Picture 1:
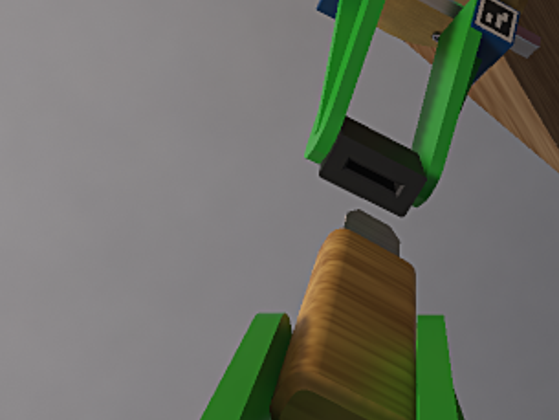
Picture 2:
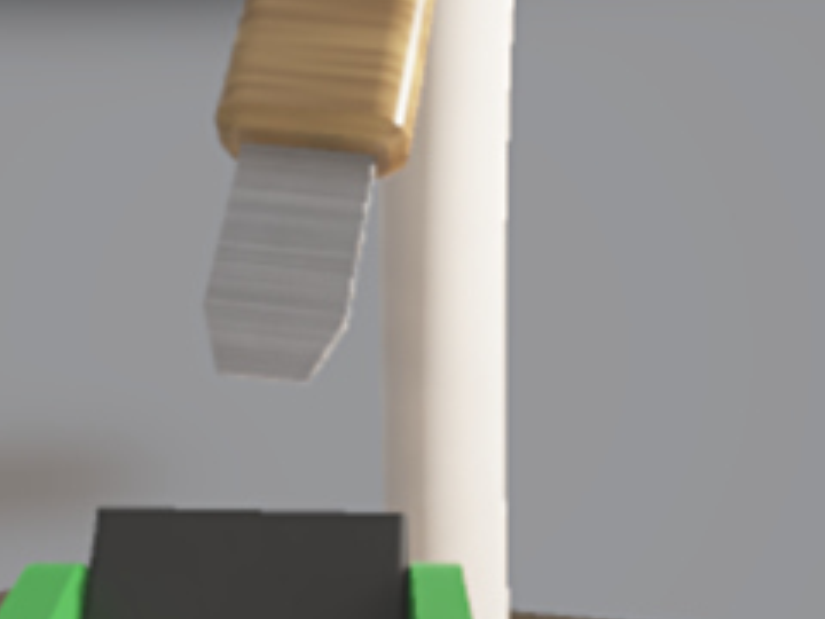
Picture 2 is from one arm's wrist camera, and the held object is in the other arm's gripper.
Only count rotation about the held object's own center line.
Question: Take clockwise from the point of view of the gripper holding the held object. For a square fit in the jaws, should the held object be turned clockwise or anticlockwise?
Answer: anticlockwise

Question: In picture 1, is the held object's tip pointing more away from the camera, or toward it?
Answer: away

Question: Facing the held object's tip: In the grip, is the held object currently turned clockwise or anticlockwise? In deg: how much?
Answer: anticlockwise, 30°

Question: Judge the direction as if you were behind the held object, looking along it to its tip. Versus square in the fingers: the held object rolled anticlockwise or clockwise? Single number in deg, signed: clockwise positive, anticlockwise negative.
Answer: 30

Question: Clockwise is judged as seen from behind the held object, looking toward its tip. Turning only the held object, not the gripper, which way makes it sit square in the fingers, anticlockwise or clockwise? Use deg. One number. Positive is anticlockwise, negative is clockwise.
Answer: 30
